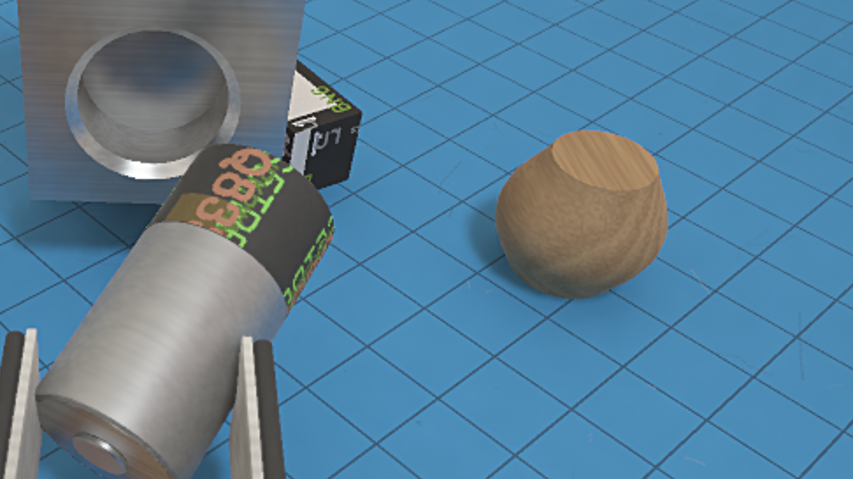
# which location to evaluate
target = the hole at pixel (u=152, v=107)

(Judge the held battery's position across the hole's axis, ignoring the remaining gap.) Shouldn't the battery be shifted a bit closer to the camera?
Yes
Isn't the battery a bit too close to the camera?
No
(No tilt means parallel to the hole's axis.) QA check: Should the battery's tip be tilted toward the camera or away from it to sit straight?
The tip should be tilted 15° away from the camera.
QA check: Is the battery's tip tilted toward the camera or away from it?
The tip is tilted 15° toward the camera.
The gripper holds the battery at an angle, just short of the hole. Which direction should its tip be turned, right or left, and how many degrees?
Left, 30 degrees
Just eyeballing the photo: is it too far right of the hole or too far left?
It's too far right.
